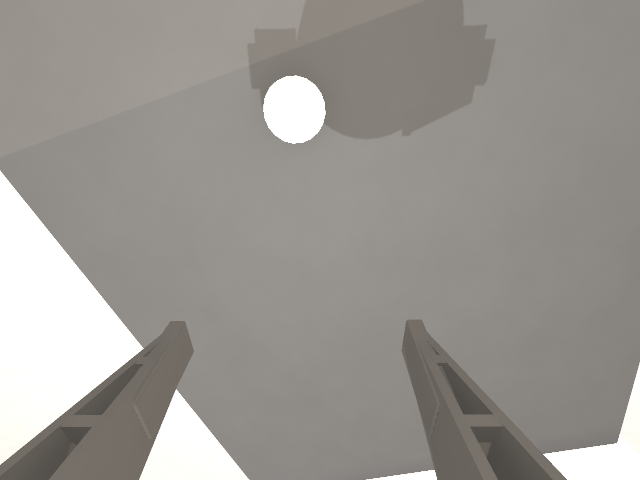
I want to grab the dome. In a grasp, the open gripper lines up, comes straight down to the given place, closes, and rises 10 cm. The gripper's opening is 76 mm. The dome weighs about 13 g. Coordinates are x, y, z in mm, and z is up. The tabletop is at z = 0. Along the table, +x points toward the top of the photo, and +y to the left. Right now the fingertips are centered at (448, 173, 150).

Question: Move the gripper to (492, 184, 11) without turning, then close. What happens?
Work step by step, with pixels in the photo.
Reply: Open fingertips: (241, 145) and (348, 143)
Their height above the table: 11 mm
Way in: clear.
The fingers overlap it by 5 mm from their tips.
They meet a corner or a slope.
That's too steep for friction to hold.
Answer: It slips out as the fingers close.

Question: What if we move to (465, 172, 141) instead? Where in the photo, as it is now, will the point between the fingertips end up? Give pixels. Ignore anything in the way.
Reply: (299, 279)

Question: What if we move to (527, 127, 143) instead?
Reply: (468, 82)
